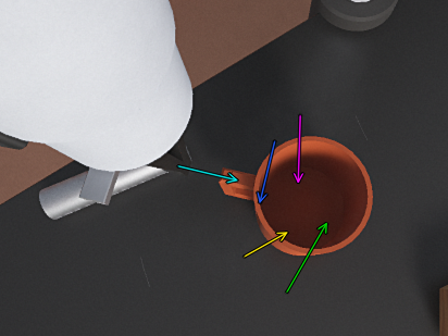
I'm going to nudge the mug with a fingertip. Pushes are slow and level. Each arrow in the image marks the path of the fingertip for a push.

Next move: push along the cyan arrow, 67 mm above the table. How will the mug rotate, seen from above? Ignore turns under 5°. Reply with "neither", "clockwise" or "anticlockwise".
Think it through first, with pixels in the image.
The push goes from (178, 166) to (236, 180).
In the image, it goes mostly right.
The center of mass is at (298, 201). Projected to the push's height, it's at (302, 196).
The push's line passes through the center of mass.
Pushing right, through the center of mass, slides it with almost no turn.
Answer: neither
